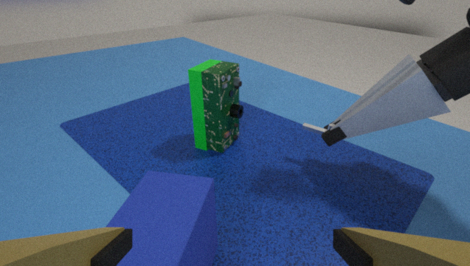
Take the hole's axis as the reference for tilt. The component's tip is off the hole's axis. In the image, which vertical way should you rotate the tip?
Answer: Down

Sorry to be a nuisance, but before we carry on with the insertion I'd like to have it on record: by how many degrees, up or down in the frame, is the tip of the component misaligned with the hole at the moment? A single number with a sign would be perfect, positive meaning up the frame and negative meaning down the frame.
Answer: +5°

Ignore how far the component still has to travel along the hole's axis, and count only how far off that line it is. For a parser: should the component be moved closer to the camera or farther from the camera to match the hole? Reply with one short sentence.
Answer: It should be moved closer to the camera.

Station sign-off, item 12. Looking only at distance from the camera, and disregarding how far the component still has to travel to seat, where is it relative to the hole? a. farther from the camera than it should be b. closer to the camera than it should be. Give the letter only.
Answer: a

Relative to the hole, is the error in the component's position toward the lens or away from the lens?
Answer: Away from the lens
